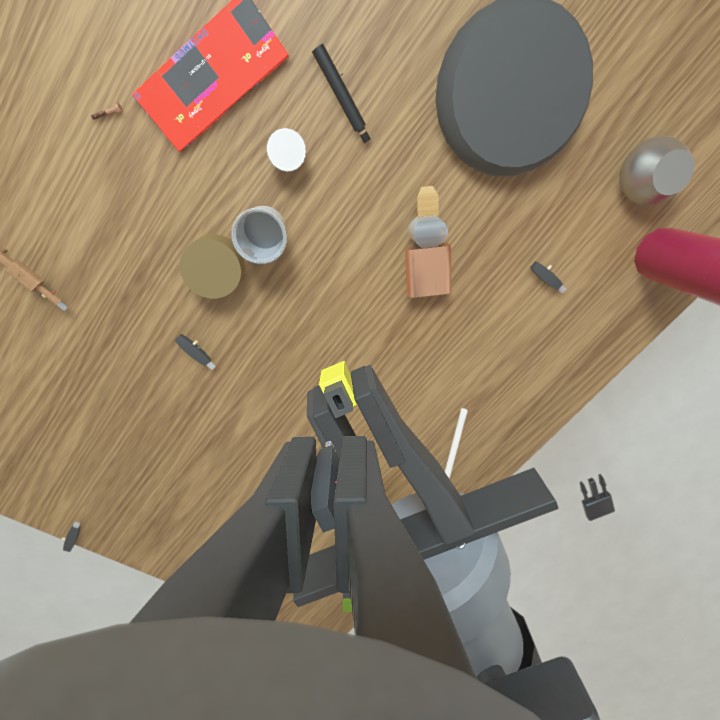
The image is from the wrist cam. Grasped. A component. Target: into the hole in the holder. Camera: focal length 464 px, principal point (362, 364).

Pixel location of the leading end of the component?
(331, 446)
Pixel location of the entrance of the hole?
(338, 402)
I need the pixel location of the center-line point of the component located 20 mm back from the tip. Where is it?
(328, 481)
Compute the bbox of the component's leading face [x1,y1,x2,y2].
[326, 440, 335, 451]
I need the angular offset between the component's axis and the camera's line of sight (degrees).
28
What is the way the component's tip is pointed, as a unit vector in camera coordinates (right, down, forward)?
[-0.02, -0.31, 0.95]
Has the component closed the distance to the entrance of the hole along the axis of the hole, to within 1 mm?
No
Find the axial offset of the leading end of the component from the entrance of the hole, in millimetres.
19.9
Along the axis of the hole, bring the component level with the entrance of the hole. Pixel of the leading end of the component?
(333, 419)
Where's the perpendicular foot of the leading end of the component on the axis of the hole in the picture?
(337, 427)
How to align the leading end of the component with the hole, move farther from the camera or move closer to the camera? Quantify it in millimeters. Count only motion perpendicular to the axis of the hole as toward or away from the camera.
6.4 mm closer
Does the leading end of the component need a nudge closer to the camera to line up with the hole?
Yes
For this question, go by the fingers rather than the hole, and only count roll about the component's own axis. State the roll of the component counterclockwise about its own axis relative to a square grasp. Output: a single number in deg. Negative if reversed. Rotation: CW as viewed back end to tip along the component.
+21
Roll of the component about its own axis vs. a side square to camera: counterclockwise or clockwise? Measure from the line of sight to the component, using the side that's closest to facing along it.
Counterclockwise
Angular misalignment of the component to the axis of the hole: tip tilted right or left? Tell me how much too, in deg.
0°
